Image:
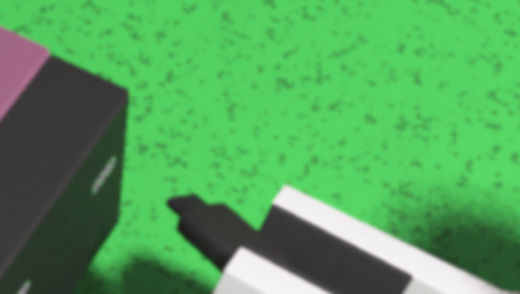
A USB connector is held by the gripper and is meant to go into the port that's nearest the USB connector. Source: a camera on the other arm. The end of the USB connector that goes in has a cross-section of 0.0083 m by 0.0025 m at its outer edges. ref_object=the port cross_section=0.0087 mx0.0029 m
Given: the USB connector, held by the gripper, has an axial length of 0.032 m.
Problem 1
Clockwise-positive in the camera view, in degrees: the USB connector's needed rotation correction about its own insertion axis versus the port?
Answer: -28°
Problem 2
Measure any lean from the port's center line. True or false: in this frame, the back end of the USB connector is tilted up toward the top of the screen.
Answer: False
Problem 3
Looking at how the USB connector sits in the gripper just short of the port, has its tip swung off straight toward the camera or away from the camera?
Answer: Its tip has swung 30° away from the camera.
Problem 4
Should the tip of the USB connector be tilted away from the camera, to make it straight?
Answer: No
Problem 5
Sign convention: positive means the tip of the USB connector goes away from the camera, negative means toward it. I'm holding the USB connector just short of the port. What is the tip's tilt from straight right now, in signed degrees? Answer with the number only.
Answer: 30
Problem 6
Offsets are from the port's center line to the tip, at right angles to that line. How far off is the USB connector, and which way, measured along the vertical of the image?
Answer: 2.5 mm toward the top
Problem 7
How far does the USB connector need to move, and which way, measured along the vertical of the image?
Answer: 2.5 mm toward the bottom
